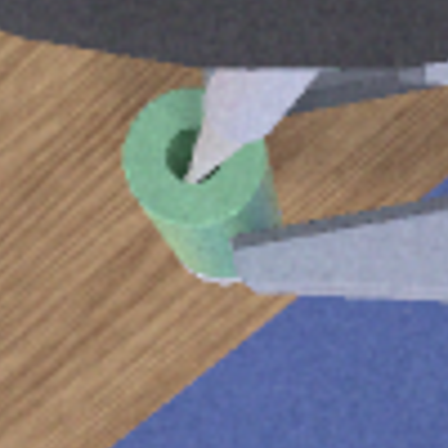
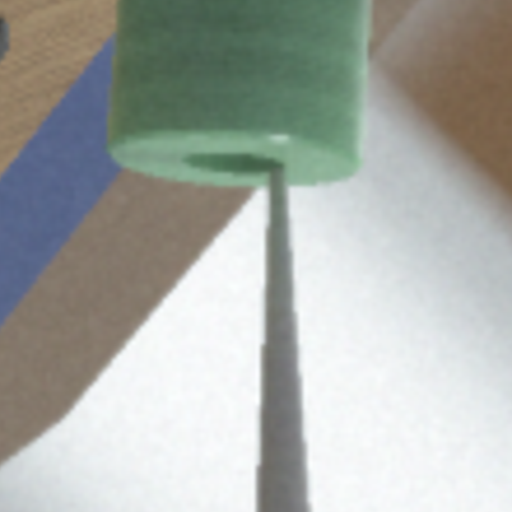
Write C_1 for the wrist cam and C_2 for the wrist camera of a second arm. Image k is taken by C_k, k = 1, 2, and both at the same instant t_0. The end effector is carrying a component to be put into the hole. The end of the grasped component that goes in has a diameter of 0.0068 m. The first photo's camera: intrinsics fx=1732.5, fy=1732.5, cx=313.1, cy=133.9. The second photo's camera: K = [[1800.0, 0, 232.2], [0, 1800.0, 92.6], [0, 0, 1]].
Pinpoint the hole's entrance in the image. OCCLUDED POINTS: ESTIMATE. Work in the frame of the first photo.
[193, 155]
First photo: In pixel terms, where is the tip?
[191, 179]
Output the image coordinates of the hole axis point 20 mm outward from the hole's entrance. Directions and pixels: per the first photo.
[179, 123]
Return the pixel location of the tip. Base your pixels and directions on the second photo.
[277, 171]
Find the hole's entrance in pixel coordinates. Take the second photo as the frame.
[233, 163]
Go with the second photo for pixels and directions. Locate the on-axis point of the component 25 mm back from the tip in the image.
[283, 501]
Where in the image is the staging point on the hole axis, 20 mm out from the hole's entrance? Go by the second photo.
[216, 430]
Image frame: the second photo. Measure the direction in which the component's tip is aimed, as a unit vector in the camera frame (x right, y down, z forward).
[-0.01, -0.91, 0.41]
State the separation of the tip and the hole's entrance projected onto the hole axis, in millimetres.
0.3 mm
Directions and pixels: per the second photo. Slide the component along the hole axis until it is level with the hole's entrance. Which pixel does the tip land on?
[277, 168]
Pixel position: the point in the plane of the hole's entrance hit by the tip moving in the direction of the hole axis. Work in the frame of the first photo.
[191, 180]
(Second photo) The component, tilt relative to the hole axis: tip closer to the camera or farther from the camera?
farther
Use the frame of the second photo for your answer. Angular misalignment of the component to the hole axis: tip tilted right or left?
left
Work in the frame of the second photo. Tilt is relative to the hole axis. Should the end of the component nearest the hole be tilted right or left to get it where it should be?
right
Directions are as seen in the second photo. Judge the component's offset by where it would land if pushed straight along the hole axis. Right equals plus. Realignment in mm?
-3.4 mm
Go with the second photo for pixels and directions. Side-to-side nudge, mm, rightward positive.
-3.4 mm
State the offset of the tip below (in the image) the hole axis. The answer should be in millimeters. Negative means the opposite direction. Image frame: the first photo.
3.4
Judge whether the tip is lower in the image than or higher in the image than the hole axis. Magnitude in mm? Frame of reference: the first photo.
lower, 3.4 mm
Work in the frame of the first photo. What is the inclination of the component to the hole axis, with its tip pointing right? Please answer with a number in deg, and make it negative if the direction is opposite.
-11
